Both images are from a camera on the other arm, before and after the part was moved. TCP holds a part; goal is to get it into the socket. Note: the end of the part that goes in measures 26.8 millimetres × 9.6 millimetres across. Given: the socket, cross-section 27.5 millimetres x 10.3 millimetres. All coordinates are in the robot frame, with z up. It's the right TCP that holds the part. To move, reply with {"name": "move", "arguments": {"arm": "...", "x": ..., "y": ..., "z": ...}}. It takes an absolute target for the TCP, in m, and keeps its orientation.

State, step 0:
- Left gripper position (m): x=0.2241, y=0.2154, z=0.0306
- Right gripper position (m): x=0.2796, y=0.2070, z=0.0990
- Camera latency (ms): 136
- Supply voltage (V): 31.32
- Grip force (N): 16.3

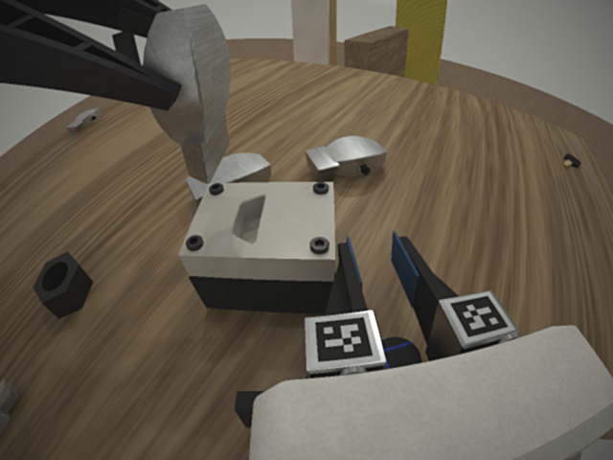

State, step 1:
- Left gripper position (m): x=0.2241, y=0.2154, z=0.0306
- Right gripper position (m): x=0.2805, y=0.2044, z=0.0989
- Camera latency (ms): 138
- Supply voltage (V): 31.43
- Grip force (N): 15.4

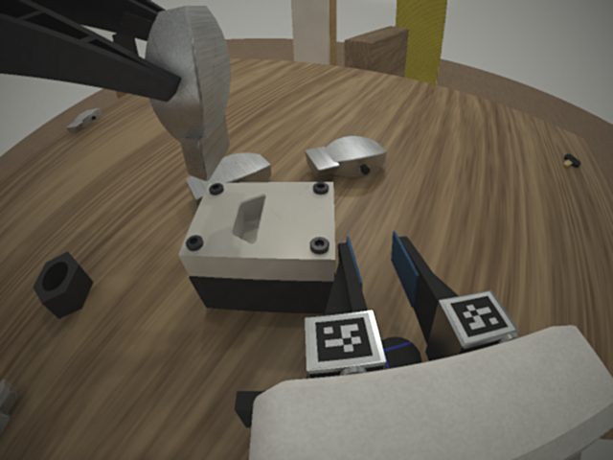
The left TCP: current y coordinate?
0.2154 m
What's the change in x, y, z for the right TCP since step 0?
x=0.0009, y=-0.0026, z=-0.0001
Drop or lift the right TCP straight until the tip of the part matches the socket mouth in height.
{"name": "move", "arguments": {"arm": "right", "x": 0.2805, "y": 0.2044, "z": 0.0725}}
